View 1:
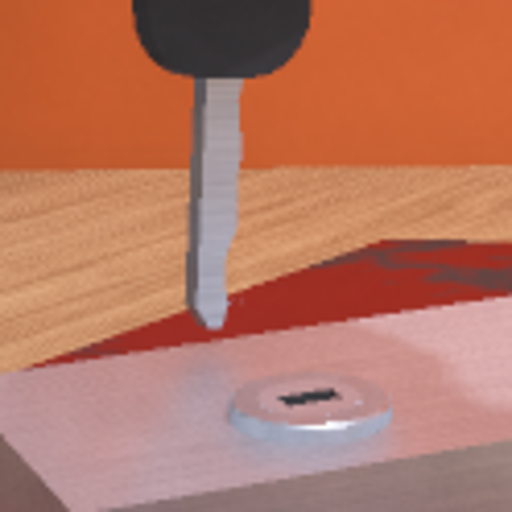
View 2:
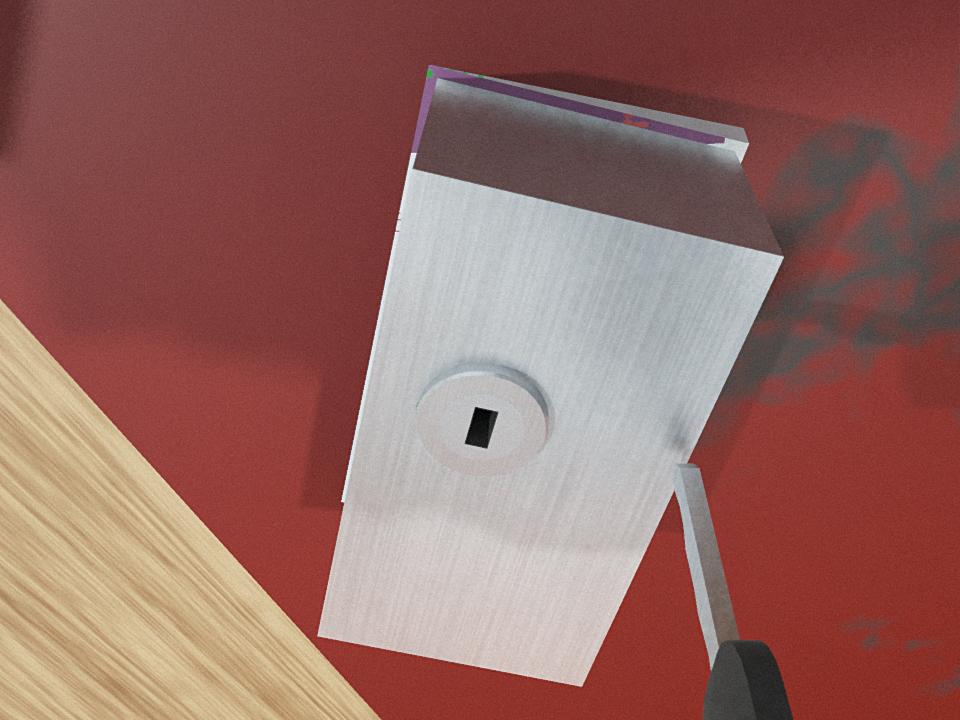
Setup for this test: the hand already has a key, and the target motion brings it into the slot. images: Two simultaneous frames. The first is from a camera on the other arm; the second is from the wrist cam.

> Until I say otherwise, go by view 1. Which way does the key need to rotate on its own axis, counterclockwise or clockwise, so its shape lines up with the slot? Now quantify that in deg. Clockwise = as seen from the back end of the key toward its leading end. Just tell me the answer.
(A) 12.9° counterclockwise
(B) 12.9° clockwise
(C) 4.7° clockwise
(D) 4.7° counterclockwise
B
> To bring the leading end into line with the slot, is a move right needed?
Yes
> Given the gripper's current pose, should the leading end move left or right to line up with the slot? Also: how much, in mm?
Right, 12.4 mm
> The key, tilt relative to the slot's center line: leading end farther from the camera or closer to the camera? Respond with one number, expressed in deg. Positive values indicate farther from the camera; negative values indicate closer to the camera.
-6.4
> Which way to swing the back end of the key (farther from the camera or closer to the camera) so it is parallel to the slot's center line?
Closer
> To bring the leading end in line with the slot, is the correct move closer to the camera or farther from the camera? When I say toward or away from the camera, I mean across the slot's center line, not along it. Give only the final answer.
Closer
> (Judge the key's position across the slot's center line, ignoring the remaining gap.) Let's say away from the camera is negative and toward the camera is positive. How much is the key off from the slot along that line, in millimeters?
-27.7 mm
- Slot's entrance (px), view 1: (309, 397)
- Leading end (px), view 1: (209, 326)
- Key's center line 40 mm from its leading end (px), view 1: (223, 21)
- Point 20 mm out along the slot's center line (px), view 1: (307, 237)
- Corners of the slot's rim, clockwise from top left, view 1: (276, 397), (330, 388), (343, 397), (288, 406)
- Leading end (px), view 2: (683, 467)
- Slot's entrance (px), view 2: (481, 427)
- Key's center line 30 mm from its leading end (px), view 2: (722, 648)
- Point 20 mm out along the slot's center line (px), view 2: (473, 524)
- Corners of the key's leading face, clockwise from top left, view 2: (674, 463), (693, 463), (691, 472), (672, 472)
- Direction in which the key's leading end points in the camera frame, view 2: [0.00, -0.66, 0.75]
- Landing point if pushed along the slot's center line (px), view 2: (682, 466)
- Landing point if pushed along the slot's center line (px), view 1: (209, 328)
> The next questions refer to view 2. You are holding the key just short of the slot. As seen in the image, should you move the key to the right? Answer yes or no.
No
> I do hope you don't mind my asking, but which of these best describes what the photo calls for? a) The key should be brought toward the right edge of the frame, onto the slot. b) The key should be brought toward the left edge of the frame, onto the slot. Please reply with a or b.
b
